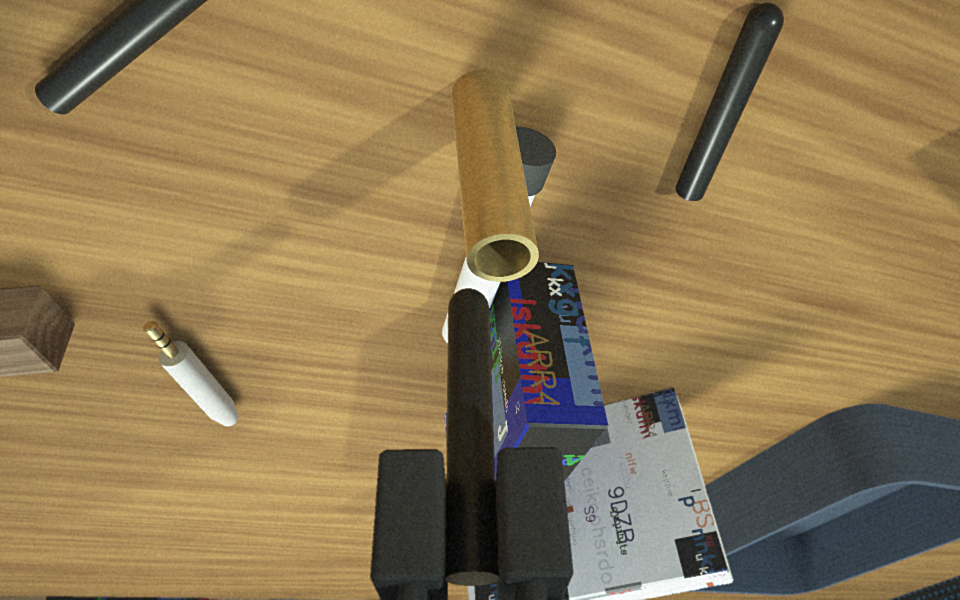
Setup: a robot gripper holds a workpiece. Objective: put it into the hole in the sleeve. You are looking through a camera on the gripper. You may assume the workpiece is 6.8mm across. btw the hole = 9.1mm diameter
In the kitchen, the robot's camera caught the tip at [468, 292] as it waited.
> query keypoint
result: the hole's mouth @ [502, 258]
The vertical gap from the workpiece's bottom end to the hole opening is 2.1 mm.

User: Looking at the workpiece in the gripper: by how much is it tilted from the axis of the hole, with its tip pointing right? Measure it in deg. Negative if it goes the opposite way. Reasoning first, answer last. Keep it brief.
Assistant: Tip at [468, 292]
30 mm back along its center line: [470, 464]
If it were straight, that would be at [483, 462]
The difference has a component of 13.6 px left
At about 7.22 px/mm, that's 13.6 / 7.22 = 1.9 mm
Its back end leans asin(1.9 / 30) = 4° that way, so its tip points right
Answer: 4
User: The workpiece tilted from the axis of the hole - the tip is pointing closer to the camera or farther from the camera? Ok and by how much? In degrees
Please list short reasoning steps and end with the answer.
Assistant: Tip at [468, 292]
30 mm back along its center line: [470, 464]
If it were straight, that would be at [483, 462]
The difference has a component of 1.2 px farther from the camera
At about 3.03 px/mm, that's 1.2 / 3.03 = 0.4 mm
Its back end leans asin(0.4 / 30) = 1° that way, so its tip points closer to the camera
Answer: closer, 1 degree
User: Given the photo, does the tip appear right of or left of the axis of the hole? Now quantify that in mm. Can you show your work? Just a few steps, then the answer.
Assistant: Tip at [468, 292], hole at [502, 258]
Gap along the axis ≈ 2.1 mm
Pushed straight in, it lands at [467, 282]
Its miss has a component of 37.8 px left
Scale that way ≈ 6.08 px/mm
Offset = 37.8 / 6.08 = 6.2 mm
Answer: left, 6.2 mm
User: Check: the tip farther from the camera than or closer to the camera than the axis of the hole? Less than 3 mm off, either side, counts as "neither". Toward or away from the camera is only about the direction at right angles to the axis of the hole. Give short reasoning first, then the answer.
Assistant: Tip at [468, 292], hole at [502, 258]
Gap along the axis ≈ 2.1 mm
Pushed straight in, it lands at [467, 282]
Its miss has a component of 19.6 px farther from the camera
Scale that way ≈ 3.91 px/mm
Offset = 19.6 / 3.91 = 5.0 mm
Answer: farther
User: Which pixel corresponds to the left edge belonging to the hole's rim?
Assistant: [474, 262]
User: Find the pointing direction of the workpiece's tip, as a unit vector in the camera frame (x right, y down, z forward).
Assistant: [-0.02, -0.80, 0.60]
